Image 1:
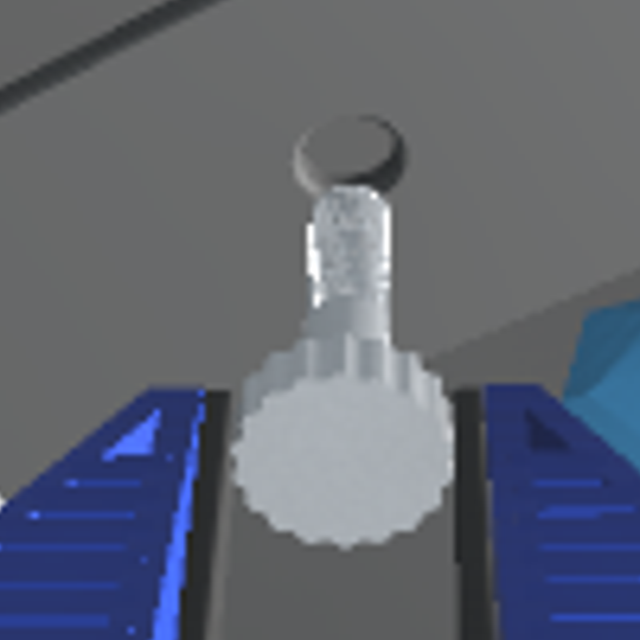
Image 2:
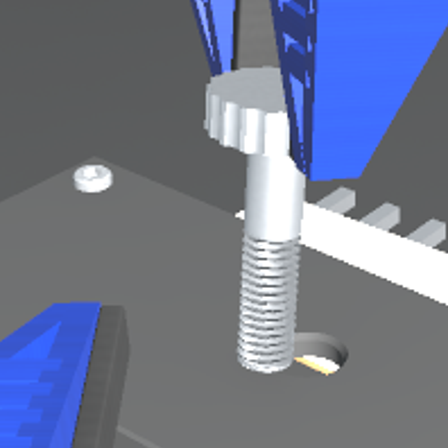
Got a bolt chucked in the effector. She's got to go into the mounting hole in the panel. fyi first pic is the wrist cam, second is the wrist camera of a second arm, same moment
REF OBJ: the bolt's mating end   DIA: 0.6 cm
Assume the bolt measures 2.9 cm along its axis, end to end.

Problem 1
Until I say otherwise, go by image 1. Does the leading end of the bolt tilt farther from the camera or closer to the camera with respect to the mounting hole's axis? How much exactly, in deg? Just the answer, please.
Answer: farther, 8°

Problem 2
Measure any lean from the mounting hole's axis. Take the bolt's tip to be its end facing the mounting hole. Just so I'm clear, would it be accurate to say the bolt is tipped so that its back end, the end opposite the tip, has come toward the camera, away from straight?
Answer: Yes

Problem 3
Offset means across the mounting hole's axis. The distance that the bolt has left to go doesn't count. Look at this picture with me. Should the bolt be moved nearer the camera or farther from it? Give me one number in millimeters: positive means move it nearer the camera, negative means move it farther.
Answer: +5 mm
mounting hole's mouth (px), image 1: (349, 160)
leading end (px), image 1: (351, 215)
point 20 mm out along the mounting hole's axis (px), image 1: (369, 344)
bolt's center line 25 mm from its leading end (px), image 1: (344, 420)
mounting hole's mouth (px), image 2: (308, 354)
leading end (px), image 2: (264, 360)
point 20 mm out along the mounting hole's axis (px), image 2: (303, 187)
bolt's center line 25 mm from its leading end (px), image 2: (278, 133)
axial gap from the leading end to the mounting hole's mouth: 1 mm
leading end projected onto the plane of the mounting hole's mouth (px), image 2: (264, 364)
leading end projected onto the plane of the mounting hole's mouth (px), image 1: (350, 210)
